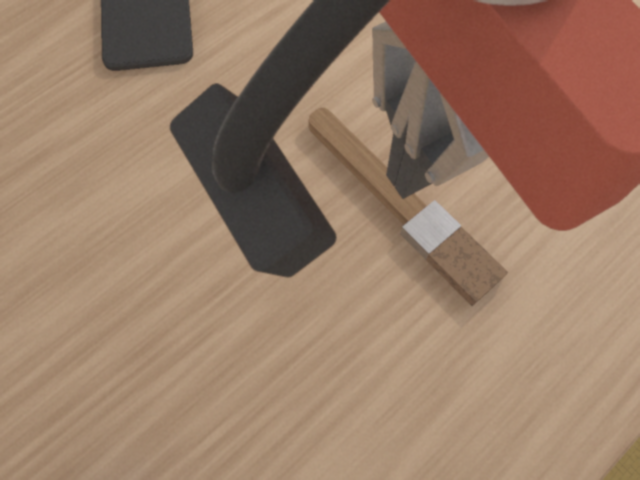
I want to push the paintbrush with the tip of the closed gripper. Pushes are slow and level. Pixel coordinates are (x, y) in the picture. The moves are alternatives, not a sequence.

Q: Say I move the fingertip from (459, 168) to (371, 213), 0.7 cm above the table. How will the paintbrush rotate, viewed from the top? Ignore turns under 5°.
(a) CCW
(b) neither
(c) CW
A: a

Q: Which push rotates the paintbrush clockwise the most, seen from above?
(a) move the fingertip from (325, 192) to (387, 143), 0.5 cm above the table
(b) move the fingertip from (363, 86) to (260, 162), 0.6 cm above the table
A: (a)

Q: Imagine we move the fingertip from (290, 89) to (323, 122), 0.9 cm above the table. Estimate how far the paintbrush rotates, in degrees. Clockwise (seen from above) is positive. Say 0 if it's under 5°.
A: 0
